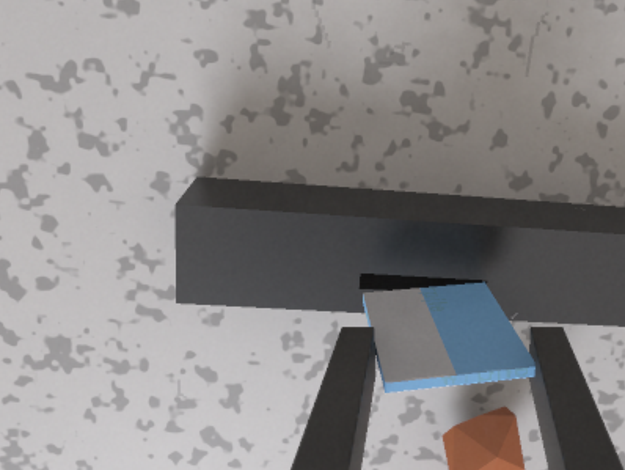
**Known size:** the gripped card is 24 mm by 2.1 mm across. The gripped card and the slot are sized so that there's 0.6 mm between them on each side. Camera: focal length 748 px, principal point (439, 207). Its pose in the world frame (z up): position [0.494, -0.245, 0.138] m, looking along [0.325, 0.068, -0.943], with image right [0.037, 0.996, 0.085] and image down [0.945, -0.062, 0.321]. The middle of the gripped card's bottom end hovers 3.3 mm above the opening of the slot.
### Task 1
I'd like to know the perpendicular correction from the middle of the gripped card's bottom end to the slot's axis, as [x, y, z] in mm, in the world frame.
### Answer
[-0.1, 0.1, 0.0]

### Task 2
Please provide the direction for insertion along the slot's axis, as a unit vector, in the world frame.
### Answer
[0.00, 0.00, -1.00]

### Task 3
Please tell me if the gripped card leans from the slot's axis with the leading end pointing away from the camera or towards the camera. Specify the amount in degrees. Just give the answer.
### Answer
Towards, 1°

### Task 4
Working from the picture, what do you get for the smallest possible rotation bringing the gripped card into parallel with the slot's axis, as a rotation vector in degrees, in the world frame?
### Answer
[7, 0, 0]

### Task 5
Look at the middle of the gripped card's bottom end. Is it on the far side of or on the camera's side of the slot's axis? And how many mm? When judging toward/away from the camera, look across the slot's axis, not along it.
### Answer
0 mm

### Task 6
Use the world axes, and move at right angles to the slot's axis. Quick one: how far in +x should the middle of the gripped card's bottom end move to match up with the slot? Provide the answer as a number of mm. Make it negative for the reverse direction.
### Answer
0

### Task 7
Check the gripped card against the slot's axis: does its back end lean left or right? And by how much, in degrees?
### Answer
Right, 7°

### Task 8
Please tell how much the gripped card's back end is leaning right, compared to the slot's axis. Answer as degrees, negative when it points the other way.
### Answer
+7

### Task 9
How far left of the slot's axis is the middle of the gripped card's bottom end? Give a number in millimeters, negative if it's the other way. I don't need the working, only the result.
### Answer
0

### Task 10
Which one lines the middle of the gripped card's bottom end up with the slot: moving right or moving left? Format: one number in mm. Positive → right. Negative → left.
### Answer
0

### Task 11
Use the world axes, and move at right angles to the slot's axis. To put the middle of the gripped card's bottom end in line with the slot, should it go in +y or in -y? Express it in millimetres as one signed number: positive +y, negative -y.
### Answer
0

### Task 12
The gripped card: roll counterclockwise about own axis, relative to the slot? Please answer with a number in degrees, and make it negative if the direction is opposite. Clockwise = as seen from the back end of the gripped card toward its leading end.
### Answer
+6

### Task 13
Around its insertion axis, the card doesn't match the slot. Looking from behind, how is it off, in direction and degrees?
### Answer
Counter-clockwise by 6°
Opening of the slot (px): (423, 284)
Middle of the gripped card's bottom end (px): (424, 292)
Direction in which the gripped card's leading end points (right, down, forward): [-0.20, -0.32, 0.93]
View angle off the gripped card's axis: 27°
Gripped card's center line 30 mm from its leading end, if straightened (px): (437, 374)
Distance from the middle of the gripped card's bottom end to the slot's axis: 0 mm
